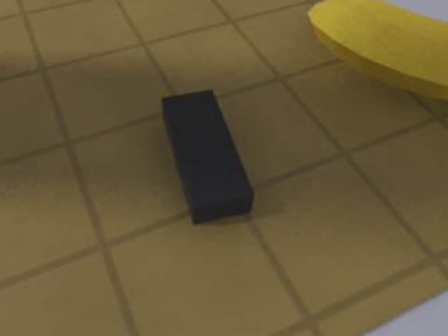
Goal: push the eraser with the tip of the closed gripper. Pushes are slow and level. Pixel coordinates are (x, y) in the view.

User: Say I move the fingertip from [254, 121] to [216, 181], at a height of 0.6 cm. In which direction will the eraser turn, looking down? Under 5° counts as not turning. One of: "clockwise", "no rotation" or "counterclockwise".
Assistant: clockwise
